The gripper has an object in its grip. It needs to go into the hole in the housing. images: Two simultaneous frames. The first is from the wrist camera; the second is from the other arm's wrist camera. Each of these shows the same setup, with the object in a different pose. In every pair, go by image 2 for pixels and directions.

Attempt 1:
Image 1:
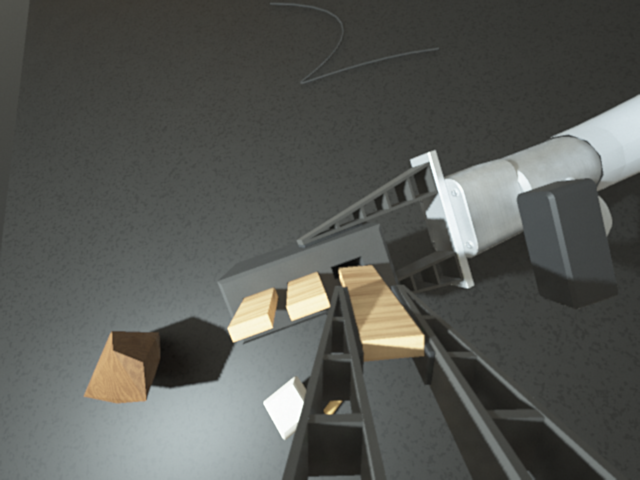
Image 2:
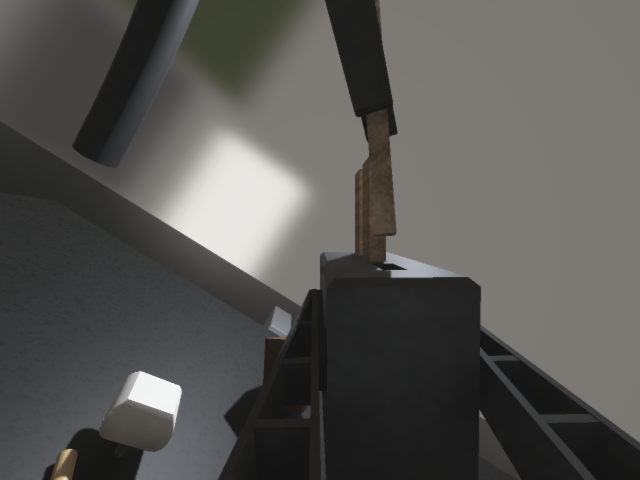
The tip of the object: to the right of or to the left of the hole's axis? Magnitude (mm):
0.8 mm left
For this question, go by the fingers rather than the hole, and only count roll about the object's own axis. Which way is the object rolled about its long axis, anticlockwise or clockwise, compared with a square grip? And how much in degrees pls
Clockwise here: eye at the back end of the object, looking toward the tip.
5° anticlockwise

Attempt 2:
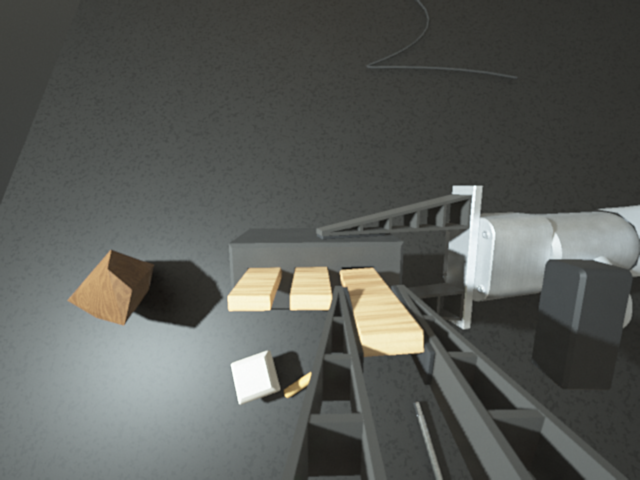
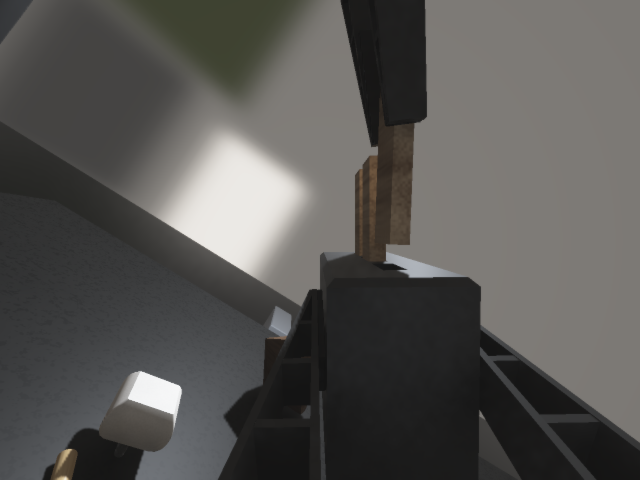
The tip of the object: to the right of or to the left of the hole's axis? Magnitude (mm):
0.7 mm right
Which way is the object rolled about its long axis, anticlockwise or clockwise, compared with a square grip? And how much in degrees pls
4° anticlockwise

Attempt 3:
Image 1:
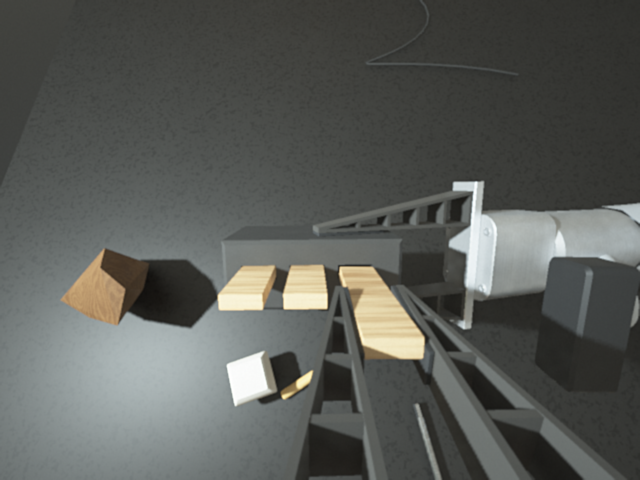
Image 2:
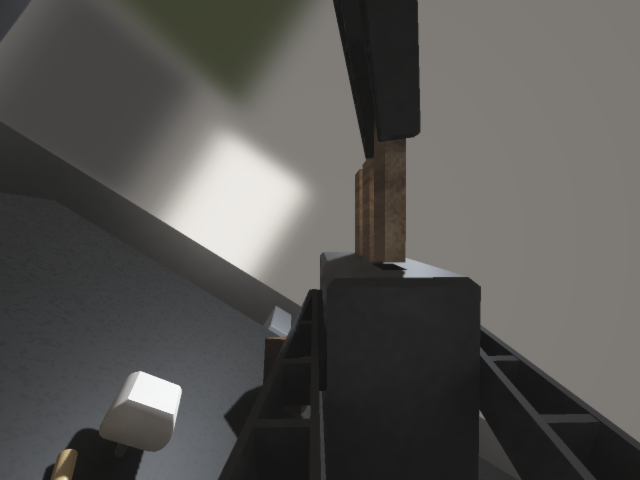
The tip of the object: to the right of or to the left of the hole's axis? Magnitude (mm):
0.0 mm
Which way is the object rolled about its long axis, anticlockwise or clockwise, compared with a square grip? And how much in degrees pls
0°

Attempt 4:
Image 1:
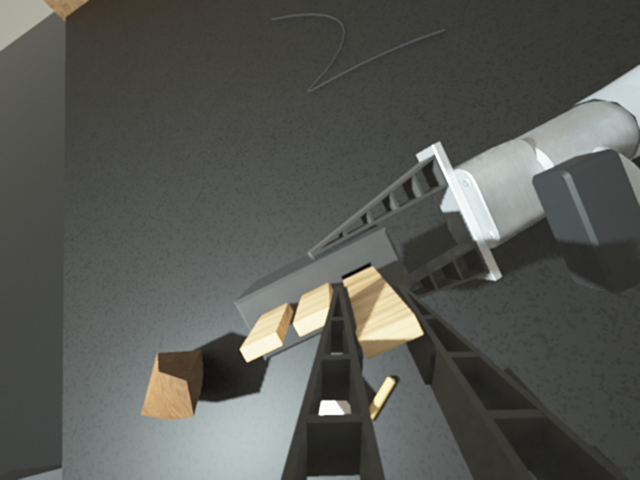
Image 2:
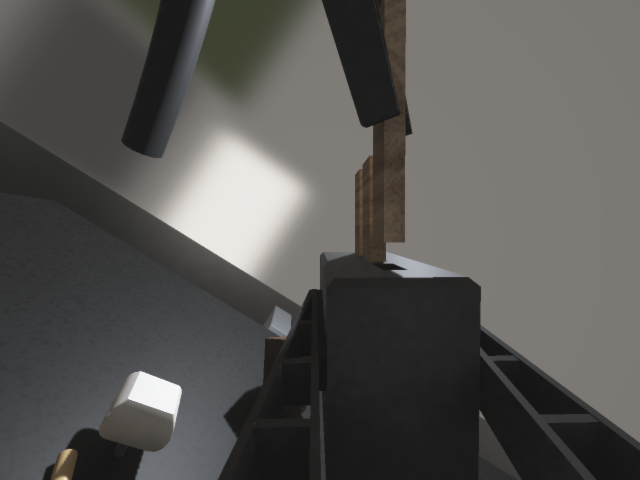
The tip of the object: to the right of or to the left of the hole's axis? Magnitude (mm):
0.2 mm left
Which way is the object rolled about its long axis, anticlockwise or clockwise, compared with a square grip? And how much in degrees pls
26° anticlockwise

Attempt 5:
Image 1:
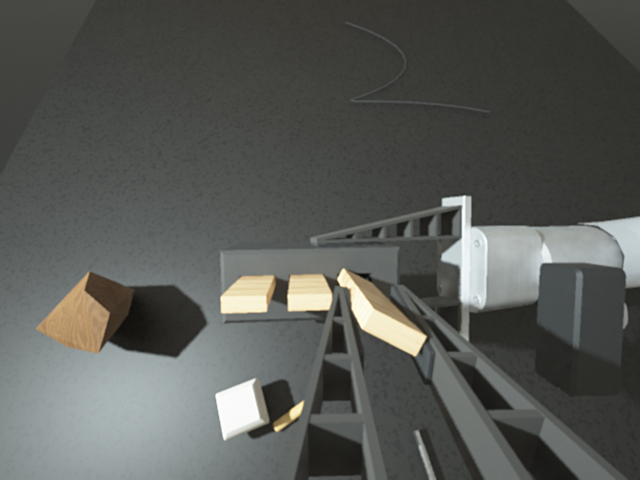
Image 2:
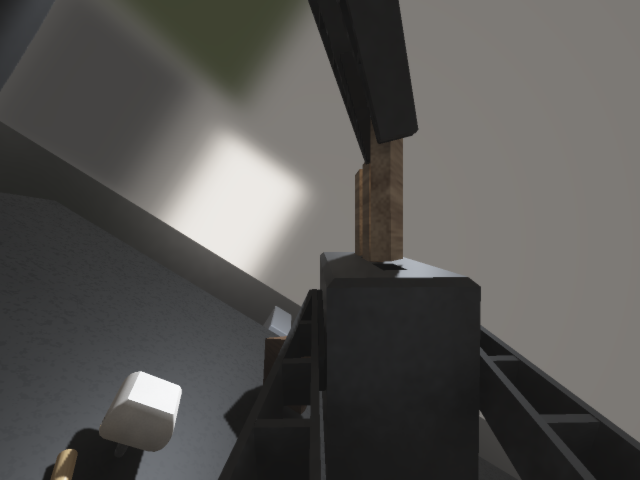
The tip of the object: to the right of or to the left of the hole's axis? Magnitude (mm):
0.2 mm left
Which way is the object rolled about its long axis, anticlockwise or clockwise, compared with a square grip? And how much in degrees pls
28° clockwise

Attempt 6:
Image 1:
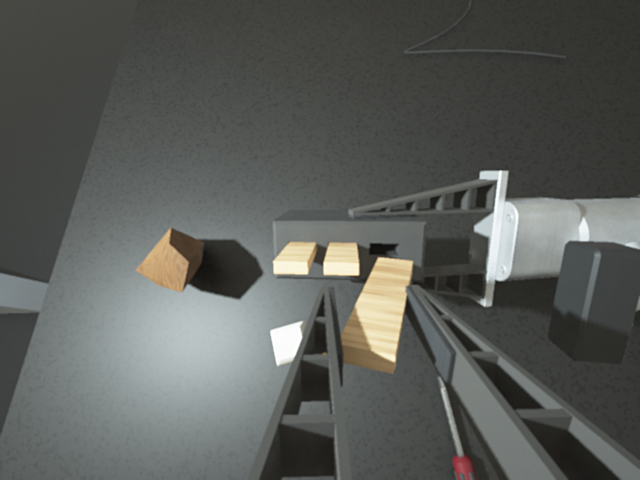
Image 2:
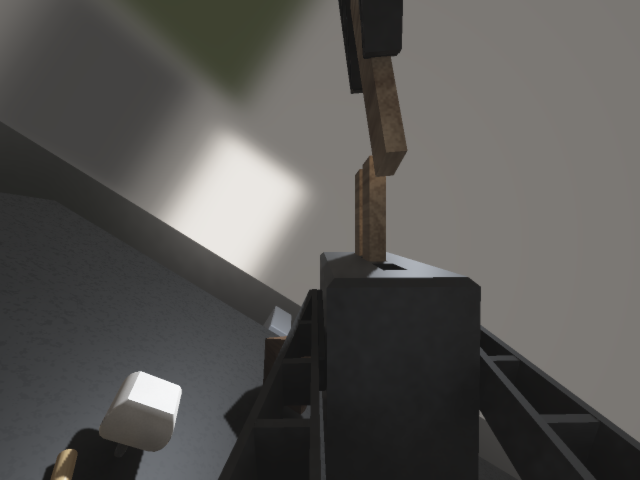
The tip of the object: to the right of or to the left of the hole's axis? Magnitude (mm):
0.5 mm right
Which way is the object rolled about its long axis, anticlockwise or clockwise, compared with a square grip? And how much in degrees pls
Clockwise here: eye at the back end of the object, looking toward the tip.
1° anticlockwise
